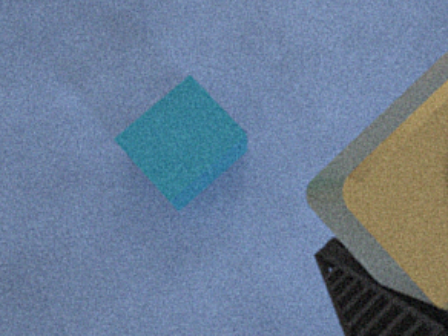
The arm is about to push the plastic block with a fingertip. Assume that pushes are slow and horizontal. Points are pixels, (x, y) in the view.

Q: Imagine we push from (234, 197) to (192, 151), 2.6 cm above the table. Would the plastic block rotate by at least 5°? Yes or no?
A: No
